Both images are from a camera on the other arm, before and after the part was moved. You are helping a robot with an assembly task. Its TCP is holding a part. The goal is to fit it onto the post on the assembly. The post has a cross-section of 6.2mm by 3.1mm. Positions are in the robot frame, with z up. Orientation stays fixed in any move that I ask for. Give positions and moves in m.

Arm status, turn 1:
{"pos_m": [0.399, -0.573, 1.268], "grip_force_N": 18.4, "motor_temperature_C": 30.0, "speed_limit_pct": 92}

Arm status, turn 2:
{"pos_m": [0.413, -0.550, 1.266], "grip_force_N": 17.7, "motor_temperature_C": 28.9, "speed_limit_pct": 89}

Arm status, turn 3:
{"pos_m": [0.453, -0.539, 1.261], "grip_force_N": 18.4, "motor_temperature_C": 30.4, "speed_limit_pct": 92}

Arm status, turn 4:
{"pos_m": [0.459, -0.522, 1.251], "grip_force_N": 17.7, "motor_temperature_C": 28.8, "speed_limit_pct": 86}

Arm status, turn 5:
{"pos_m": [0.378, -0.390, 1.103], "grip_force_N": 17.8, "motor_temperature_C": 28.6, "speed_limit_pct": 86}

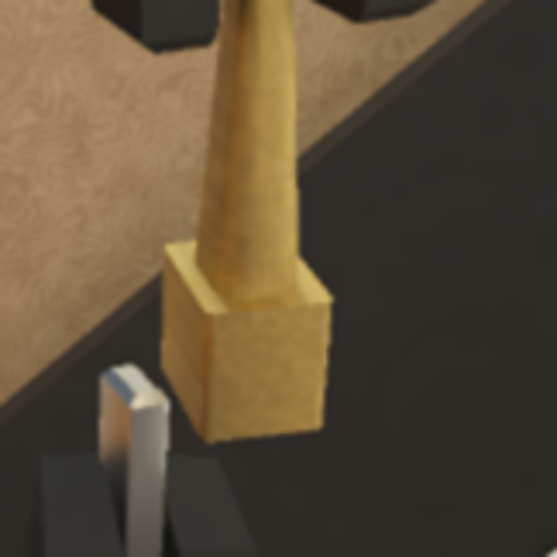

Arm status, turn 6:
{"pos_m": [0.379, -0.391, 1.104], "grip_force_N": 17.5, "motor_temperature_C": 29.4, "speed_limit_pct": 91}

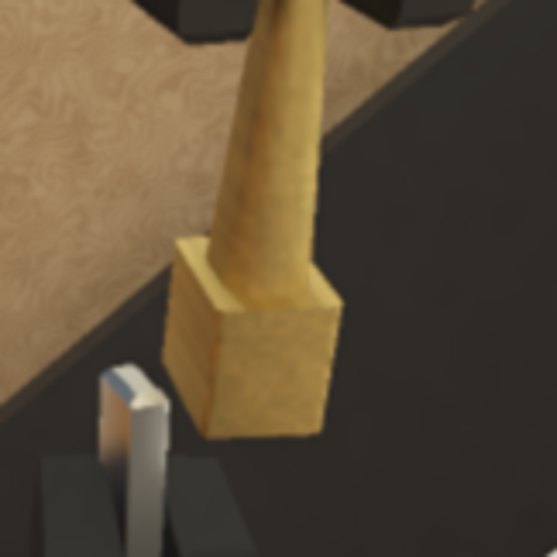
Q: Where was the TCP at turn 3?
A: [0.453, -0.539, 1.261]
